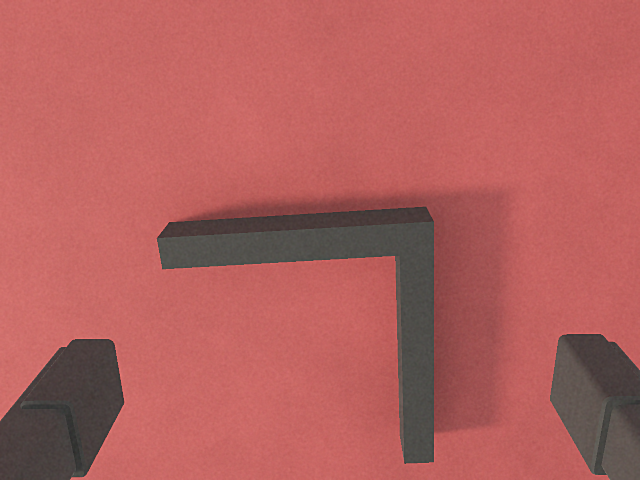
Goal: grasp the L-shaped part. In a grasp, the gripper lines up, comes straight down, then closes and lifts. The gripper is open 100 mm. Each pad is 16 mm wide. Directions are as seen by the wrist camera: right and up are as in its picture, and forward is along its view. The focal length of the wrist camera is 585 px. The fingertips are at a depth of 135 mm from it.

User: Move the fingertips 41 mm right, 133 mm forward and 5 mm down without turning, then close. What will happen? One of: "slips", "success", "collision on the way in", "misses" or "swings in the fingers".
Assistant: success

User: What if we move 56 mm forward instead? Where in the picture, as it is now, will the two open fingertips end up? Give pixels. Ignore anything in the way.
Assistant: (178, 334) and (484, 330)

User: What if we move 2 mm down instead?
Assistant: (120, 380) and (553, 376)
